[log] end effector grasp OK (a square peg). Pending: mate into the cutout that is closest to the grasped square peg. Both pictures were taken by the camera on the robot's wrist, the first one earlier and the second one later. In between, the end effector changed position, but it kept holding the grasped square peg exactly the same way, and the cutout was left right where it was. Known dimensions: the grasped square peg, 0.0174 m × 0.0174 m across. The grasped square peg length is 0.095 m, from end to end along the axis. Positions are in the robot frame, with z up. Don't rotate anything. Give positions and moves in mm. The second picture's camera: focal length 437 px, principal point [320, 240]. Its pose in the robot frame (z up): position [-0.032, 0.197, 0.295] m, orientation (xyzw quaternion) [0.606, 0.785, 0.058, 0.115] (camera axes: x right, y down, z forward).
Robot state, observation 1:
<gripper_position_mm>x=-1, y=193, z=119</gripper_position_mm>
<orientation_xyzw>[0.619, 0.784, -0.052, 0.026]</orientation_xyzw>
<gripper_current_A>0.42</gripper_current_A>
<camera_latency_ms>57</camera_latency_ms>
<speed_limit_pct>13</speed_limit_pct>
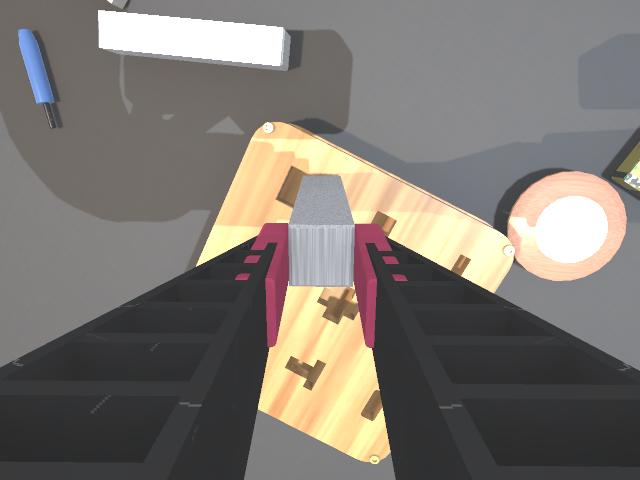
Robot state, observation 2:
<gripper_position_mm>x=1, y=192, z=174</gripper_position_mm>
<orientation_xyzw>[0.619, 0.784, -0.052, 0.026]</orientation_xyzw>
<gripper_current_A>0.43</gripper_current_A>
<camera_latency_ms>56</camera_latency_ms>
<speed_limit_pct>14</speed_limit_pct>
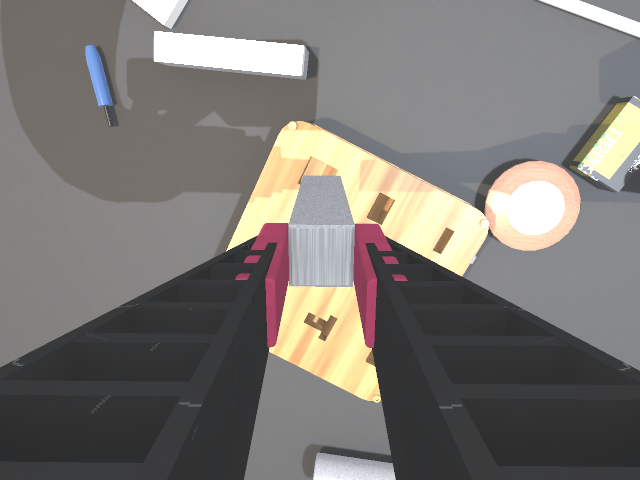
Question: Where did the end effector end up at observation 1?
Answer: x=-1, y=193, z=119

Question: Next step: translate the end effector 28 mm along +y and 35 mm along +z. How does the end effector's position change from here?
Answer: x=0, y=28, z=35
